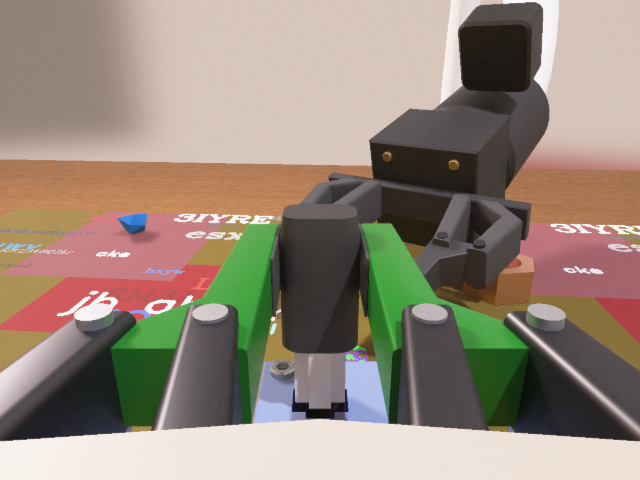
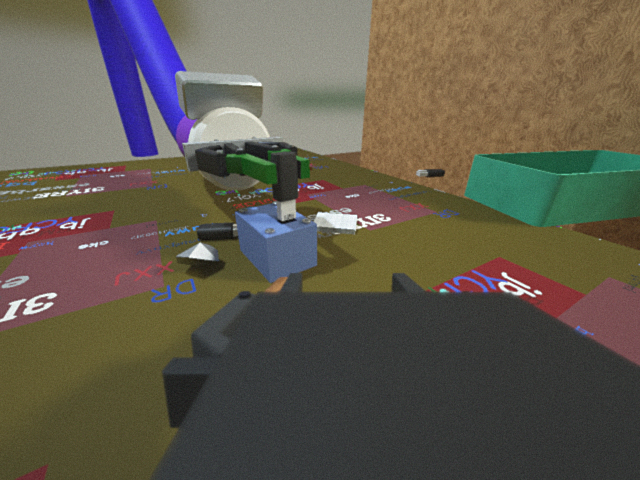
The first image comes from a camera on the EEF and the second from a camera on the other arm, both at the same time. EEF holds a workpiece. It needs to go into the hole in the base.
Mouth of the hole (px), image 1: [320, 400]
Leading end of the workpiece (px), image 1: [319, 393]
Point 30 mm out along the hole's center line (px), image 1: [320, 288]
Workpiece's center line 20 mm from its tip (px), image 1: [319, 320]
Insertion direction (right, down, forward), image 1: [0.00, 0.94, 0.35]
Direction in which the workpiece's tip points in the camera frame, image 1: [0.00, 0.94, 0.34]
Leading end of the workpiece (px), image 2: [286, 218]
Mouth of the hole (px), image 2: [287, 220]
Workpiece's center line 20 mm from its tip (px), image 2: [285, 191]
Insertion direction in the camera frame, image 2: [-0.01, 0.89, 0.46]
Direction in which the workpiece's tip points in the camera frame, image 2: [-0.01, 0.89, 0.46]
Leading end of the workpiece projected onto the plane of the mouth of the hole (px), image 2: [286, 220]
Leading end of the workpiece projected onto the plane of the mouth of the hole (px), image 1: [319, 400]

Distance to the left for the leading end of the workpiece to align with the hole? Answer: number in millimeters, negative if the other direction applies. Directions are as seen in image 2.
0

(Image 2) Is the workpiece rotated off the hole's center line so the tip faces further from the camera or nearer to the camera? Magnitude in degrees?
0 degrees
